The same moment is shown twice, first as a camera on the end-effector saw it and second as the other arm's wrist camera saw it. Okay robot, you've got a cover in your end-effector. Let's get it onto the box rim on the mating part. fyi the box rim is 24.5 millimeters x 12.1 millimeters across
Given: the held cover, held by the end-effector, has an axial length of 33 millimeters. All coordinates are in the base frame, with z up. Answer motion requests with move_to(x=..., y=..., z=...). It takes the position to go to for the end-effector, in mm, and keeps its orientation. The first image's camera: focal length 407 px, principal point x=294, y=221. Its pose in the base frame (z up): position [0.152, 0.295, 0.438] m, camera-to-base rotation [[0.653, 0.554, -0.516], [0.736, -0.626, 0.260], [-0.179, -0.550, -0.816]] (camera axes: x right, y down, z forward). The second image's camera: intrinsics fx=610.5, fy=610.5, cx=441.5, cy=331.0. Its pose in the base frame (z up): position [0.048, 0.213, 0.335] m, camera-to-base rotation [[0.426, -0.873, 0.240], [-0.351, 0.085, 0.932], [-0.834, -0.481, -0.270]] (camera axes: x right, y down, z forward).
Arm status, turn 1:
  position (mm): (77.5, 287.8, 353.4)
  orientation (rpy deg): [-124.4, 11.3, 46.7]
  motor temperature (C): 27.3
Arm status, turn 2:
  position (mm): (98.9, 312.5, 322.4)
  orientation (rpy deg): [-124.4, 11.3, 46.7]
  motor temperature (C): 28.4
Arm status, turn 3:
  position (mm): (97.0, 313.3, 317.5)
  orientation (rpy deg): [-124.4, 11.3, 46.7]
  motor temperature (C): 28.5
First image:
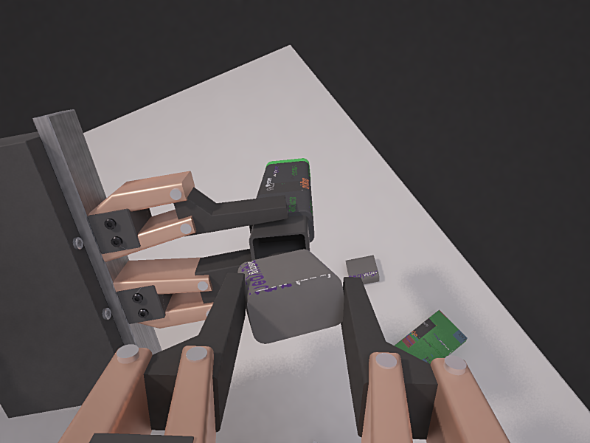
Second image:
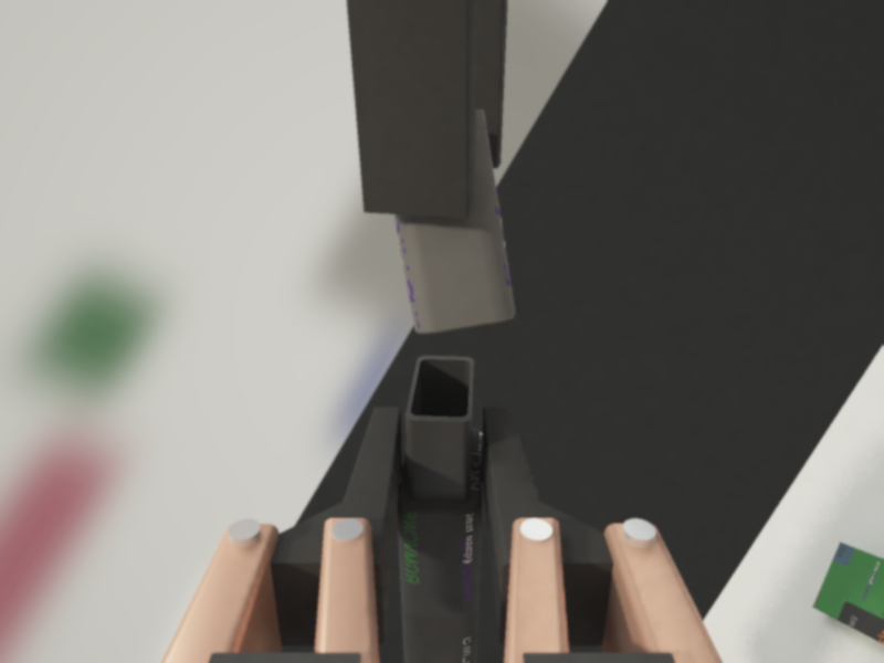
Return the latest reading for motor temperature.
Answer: 28.5 C
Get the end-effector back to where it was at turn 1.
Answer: move_to(x=77.5, y=287.8, z=353.4)
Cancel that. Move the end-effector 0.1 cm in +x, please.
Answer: move_to(x=98.0, y=313.3, z=317.5)
